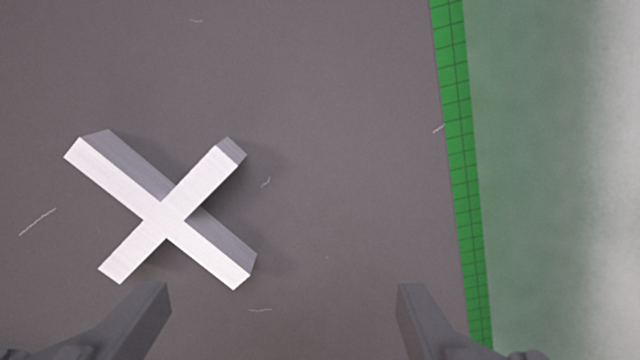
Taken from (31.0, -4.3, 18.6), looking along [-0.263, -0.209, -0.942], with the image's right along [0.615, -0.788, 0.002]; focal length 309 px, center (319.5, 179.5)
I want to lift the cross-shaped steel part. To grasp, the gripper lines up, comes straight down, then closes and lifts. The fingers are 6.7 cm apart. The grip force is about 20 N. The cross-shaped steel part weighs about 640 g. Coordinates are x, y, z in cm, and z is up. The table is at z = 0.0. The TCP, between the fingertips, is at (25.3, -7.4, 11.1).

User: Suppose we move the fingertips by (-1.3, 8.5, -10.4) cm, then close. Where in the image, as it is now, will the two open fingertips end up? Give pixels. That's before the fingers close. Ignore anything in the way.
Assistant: (109, 109) and (227, 110)

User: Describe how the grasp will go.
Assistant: The fingers miss it, and close on air.

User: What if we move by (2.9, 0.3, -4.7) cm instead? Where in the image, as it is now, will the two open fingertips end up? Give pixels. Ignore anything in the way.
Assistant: (249, 168) and (411, 170)

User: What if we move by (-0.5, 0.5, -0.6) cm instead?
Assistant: (156, 288) and (369, 289)
